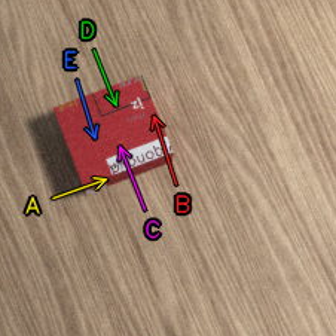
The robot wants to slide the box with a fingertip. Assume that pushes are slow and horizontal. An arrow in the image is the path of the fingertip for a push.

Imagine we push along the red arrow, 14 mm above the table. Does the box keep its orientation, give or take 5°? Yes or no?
No
